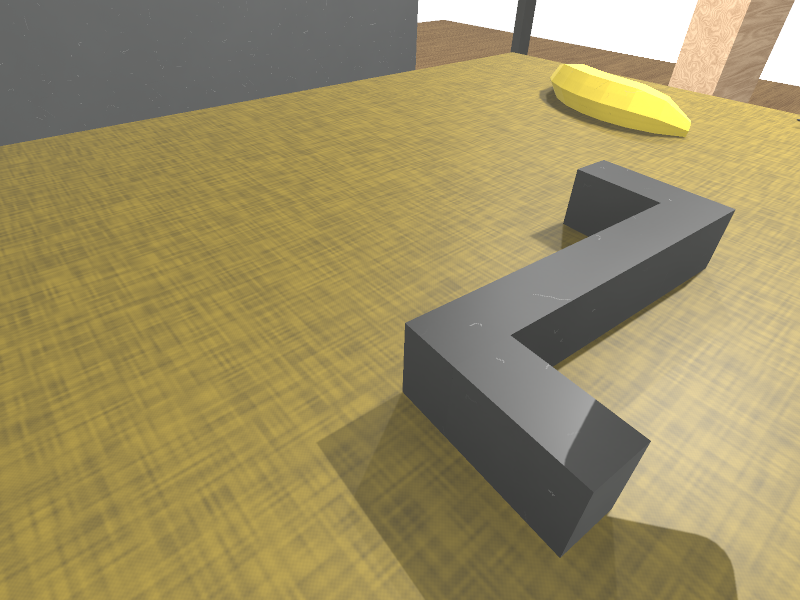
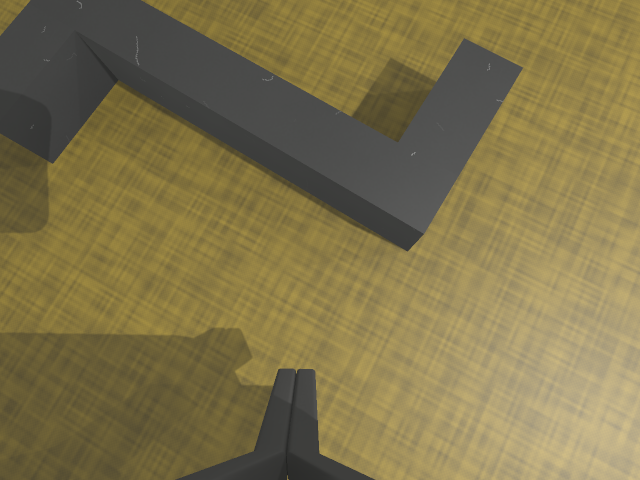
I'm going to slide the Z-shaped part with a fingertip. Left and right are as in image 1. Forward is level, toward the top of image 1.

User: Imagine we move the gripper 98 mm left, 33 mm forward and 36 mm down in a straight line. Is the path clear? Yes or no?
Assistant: No
